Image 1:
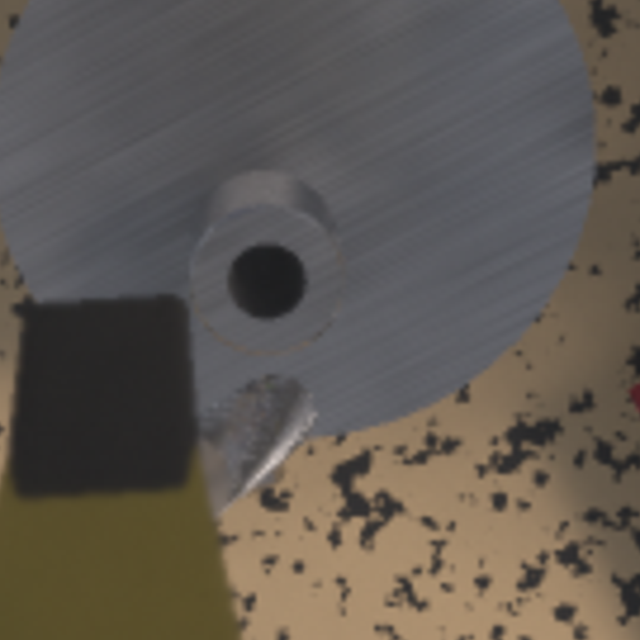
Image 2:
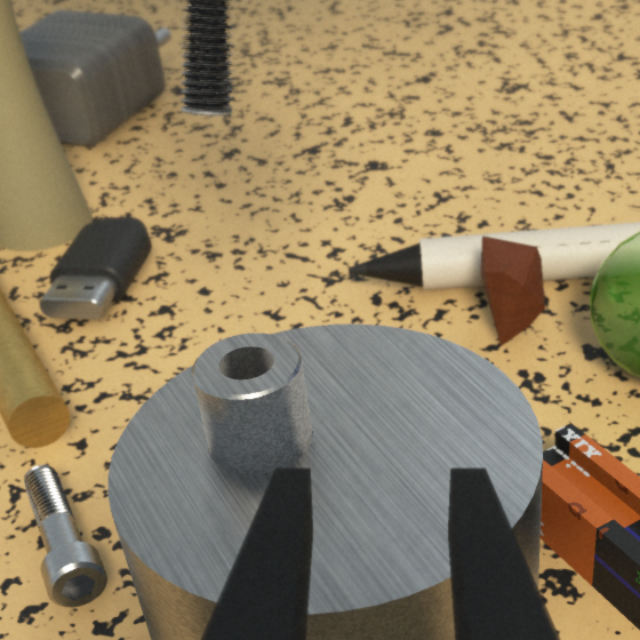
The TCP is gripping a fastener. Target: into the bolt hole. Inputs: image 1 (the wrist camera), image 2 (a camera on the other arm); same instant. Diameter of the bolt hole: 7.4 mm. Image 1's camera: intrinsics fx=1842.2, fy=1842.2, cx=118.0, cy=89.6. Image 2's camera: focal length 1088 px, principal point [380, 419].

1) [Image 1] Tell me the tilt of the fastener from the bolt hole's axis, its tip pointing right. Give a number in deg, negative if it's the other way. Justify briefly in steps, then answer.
Tip at [277, 412]
10 mm back along its center line: [237, 442]
If it were straight, that would be at [282, 465]
The difference has a component of 42.3 px left
At about 14.53 px/mm, that's 42.3 / 14.53 = 2.9 mm
Its rear end leans asin(2.9 / 10) = 17° that way, so its tip points right
Answer: 17
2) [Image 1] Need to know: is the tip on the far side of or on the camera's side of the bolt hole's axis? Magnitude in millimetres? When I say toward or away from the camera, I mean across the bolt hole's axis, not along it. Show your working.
Image 1: tip at [277, 412], bolt hole at [267, 281]
Image 2: tip at [206, 112], bolt hole at [246, 362]
Let g be the gap along the axis, d the offset away from image 1's camera, and s the offset to the right in image 1
s ≈ -0.2 mm
In image 1 it looks 9.6 mm out along the axis: 0.3 g + 0.96 d = 9.6
In image 2 it looks 28.4 mm out along the axis: 0.81 g + 0.05 d - 0.58 s = 28.4
Solving: g = 35.0 mm, d = -0.9 mm
Answer: 0.9 mm to the camera's side
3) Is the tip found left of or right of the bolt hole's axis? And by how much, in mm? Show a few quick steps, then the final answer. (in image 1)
Tip at [277, 412], bolt hole at [267, 281]
Gap along the axis ≈ 34.8 mm
Pushed straight in, it lands at [264, 275]
Its miss has a component of 1.8 px left
Scale that way ≈ 10.82 px/mm
Offset = 1.8 / 10.82 = 0.2 mm
Answer: 0.2 mm left
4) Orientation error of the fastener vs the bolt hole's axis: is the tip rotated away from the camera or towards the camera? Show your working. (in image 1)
Tip at [277, 412]
10 mm back along its center line: [237, 442]
If it were straight, that would be at [282, 465]
The difference has a component of 23.1 px towards the camera
At about 13.69 px/mm, that's 23.1 / 13.69 = 1.7 mm
Its rear end leans asin(1.7 / 10) = 10° that way, so its tip points away from the camera
Answer: Away
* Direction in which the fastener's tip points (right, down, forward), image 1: [0.35, -0.05, 0.93]
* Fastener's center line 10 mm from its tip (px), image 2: [207, 18]
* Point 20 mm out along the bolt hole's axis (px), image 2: [222, 229]
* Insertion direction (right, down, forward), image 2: [0.07, 0.77, 0.63]
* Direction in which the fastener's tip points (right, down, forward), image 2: [-0.07, 0.93, 0.36]
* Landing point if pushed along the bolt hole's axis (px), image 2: [251, 361]
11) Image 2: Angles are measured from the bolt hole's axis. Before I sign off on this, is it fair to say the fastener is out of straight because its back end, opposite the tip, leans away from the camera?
Yes
